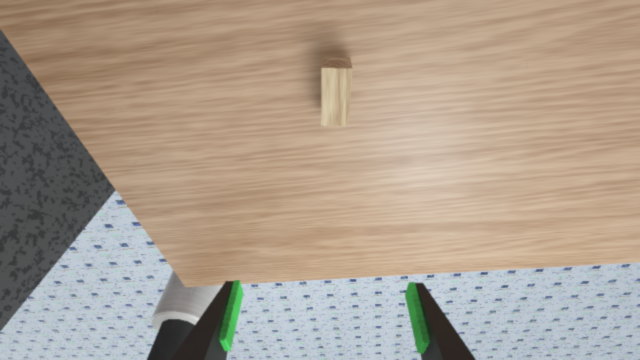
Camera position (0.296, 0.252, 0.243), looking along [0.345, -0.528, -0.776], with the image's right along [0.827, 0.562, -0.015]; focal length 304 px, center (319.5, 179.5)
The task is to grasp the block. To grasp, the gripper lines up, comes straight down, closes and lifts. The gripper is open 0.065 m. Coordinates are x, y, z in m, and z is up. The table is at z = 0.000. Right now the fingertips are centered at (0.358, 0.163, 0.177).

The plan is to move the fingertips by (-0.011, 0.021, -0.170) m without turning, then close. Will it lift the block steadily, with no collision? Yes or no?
Yes
